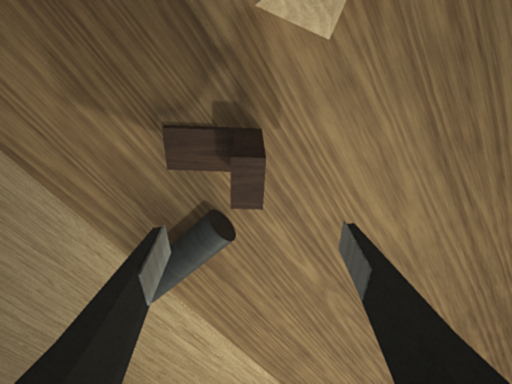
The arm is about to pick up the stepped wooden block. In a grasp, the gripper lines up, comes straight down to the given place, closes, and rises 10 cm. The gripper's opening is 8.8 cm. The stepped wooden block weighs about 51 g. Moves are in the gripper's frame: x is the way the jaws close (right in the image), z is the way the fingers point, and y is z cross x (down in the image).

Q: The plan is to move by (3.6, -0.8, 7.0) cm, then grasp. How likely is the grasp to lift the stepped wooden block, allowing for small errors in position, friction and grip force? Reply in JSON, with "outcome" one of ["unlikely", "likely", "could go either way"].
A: {"outcome": "unlikely"}
